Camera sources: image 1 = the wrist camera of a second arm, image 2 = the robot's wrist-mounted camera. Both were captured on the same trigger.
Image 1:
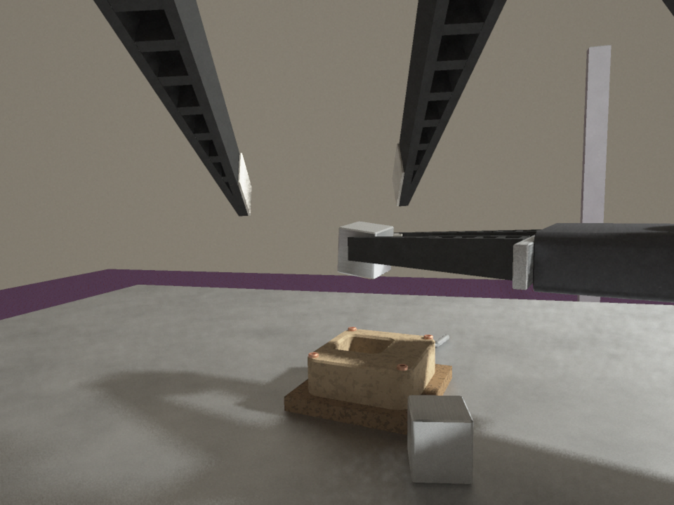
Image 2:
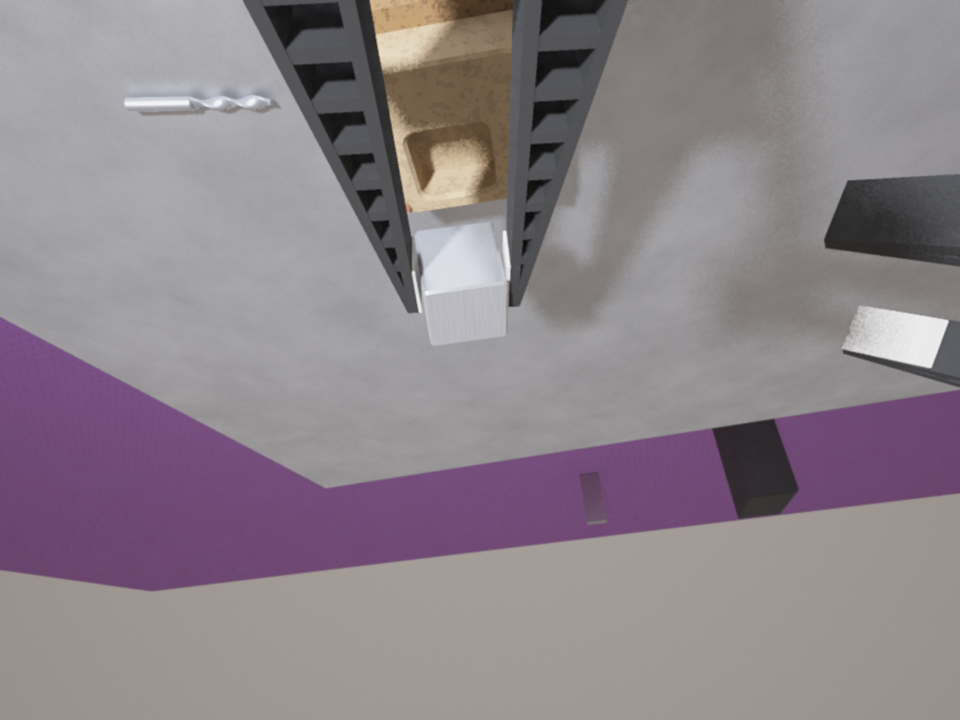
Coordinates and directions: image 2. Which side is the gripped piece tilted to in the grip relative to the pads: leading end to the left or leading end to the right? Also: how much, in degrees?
5° left
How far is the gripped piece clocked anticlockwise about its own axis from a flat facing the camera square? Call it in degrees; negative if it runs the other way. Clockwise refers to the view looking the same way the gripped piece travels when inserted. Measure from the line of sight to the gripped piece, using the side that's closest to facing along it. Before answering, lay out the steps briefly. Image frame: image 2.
Across its leading end, its midline runs from (421, 259) to (491, 250)
Square to the camera, that would run from (421, 261) to (490, 248)
So it's rolled about 4° clockwise
Answer: -4
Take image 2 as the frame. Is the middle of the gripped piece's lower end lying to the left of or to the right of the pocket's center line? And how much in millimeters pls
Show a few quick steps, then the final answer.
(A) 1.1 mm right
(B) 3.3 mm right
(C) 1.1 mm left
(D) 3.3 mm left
Leading end at (456, 254), pocket at (453, 164)
Gap along the axis ≈ 49.1 mm
Pushed straight in, it lands at (451, 161)
Its miss has a component of 2.6 px to the left
Scale that way ≈ 2.45 px/mm
Offset = 2.6 / 2.45 = 1.1 mm
Answer: C
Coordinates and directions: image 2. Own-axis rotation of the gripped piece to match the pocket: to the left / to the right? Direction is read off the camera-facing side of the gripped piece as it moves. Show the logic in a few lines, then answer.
Across its leading end, its midline runs from (421, 259) to (491, 250)
Matched to the pocket, that would run from (421, 262) to (490, 246)
So it's rolled about 7° to the right
Answer: Left
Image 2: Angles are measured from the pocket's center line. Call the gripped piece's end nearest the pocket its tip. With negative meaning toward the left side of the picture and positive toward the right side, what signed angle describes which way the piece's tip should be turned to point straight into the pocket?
+5°
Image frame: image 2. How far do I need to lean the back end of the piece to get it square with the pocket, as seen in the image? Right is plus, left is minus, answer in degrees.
-5°
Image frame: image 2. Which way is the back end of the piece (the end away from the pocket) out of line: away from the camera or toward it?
Toward it
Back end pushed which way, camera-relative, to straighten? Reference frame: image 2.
Away from the camera.
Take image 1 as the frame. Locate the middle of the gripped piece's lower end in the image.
(364, 271)
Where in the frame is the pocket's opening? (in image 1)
(362, 343)
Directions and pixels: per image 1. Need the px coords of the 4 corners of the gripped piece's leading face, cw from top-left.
(337, 272), (357, 263), (390, 270), (372, 279)
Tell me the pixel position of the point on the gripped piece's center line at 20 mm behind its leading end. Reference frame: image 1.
(365, 241)
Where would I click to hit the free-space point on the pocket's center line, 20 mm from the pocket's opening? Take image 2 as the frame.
(455, 199)
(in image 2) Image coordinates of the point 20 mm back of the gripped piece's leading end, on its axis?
(463, 294)
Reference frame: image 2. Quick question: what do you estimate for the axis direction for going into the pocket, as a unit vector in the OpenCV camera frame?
[-0.06, -0.87, 0.49]
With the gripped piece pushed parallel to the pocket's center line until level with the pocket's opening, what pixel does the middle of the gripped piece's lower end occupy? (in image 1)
(365, 342)
